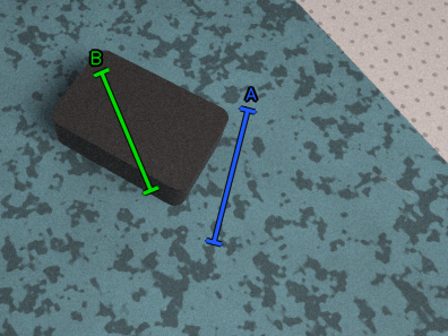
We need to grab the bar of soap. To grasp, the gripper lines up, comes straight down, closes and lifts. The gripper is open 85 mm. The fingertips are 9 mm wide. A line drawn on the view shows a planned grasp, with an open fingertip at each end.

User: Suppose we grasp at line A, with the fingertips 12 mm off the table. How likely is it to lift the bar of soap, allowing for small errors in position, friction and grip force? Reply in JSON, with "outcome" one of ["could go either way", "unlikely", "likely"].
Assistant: {"outcome": "unlikely"}
